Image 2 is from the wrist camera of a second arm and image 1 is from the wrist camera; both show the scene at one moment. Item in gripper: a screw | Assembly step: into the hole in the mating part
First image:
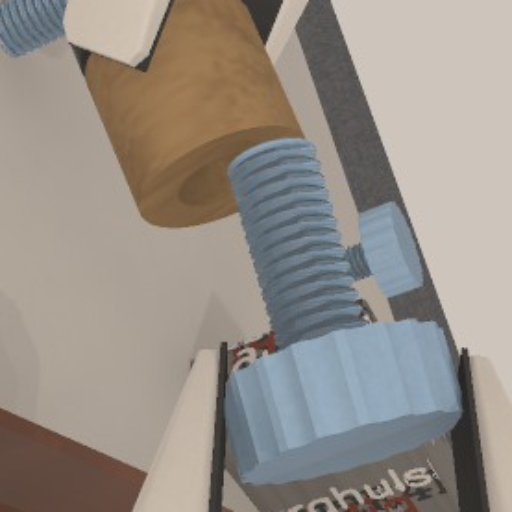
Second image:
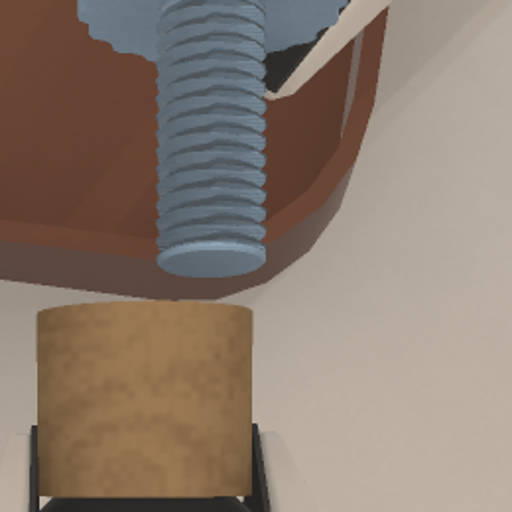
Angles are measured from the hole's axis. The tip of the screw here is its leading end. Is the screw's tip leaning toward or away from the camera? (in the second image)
It's leaning toward the camera.

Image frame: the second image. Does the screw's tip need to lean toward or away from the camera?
It needs to lean away from the camera.

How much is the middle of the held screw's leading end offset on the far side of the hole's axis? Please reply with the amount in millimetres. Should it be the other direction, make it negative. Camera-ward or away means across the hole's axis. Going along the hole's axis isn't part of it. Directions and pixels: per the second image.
-7.2

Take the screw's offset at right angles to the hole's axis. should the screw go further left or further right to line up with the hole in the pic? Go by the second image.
further left

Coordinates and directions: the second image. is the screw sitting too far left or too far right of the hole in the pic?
too far right
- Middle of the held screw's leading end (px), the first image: (270,158)
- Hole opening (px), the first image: (223,179)
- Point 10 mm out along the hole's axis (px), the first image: (257,257)
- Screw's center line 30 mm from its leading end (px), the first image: (347,427)
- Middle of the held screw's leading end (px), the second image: (211,264)
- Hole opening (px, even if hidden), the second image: (144,313)
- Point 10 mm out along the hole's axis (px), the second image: (144,205)
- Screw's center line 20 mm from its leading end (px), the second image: (211,42)
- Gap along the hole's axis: 3.5 mm
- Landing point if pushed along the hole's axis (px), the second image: (211,303)
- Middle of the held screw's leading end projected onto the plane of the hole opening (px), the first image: (258,130)
